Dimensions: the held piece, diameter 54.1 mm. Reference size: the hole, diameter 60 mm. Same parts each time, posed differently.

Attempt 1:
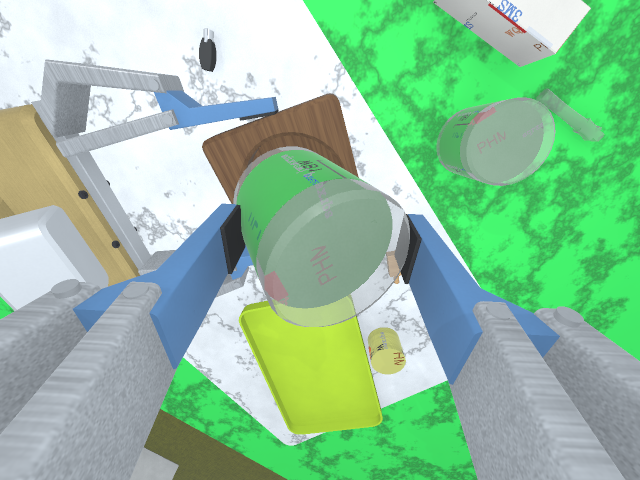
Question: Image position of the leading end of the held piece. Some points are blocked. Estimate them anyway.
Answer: [288, 201]

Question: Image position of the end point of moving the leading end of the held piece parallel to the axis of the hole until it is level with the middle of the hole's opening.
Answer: [293, 185]

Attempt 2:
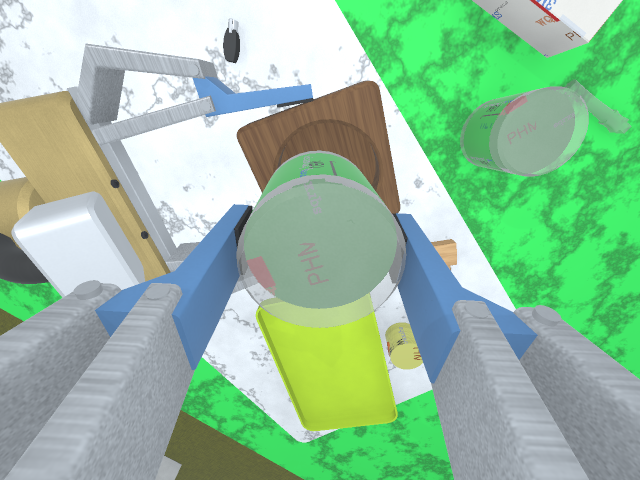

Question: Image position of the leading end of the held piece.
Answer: [317, 204]

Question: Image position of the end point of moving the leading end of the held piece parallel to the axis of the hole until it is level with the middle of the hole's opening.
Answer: [319, 188]
